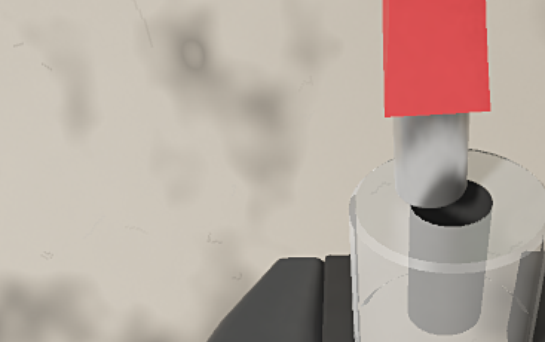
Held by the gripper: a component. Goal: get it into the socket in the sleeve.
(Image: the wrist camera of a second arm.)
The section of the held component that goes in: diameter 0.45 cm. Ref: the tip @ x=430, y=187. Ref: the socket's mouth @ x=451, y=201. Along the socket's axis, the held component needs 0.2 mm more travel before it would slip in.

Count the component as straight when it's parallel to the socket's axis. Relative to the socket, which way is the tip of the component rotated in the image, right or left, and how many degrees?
Right, 1.9 degrees
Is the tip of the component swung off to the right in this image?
Yes.
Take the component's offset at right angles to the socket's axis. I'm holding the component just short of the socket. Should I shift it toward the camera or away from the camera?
I should shift it toward the camera.
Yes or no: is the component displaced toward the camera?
No
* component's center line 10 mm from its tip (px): x=431, y=28
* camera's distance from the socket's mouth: 5.5 cm
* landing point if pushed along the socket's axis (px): x=430, y=190
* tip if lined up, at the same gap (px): x=451, y=198
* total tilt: 2.3°
